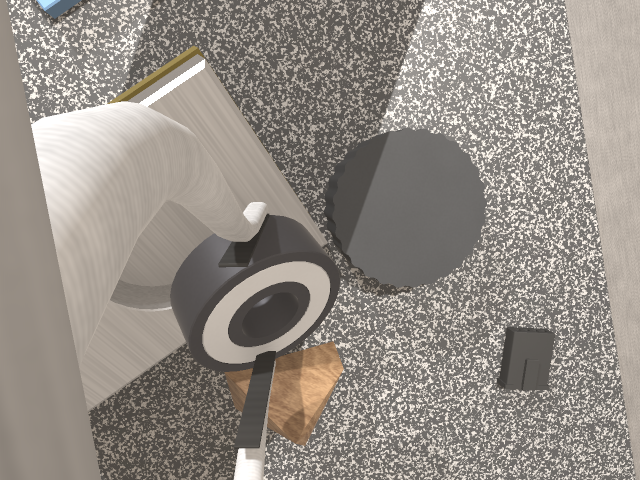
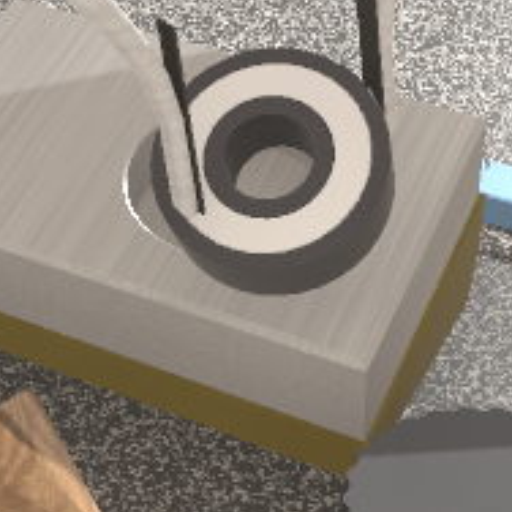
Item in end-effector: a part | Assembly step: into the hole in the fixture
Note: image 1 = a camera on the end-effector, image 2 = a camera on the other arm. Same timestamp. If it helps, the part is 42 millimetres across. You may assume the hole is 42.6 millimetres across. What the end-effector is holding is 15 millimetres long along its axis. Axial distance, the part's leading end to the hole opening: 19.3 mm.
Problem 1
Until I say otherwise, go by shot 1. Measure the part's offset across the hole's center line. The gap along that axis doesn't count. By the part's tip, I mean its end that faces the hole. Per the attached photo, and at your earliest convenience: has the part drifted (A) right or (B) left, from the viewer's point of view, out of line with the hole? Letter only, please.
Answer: A
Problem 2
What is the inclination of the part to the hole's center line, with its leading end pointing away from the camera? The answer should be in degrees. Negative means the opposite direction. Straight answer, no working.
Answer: -17
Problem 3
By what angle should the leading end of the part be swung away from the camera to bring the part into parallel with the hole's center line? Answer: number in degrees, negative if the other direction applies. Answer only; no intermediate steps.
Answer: 17
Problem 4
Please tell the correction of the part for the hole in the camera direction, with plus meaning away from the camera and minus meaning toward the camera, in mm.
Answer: -4.9 mm
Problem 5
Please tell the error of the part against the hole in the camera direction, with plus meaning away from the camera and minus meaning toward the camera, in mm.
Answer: +4.9 mm
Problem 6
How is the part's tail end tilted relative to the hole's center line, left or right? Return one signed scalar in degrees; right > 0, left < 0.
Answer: 12
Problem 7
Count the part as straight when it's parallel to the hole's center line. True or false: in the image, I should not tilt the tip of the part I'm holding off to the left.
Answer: True
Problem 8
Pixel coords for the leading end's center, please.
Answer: (247, 277)
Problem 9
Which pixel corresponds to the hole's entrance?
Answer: (154, 247)
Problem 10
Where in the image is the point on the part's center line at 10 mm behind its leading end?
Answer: (263, 303)
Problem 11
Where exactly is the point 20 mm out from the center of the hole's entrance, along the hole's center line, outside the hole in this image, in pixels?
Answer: (154, 282)
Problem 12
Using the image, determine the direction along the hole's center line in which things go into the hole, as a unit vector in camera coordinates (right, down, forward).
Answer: [-0.32, -0.40, 0.86]
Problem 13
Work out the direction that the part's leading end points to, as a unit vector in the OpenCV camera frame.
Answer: [-0.51, -0.59, 0.62]
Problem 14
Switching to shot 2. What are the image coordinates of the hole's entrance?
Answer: (228, 172)
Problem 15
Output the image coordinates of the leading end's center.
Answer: (278, 186)
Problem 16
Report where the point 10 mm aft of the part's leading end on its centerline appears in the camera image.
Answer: (271, 165)
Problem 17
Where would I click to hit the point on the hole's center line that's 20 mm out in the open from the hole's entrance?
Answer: (221, 103)
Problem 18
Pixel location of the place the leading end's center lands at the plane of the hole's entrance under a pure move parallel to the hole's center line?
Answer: (282, 252)
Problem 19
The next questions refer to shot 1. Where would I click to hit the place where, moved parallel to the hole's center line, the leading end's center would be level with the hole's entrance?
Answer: (236, 247)
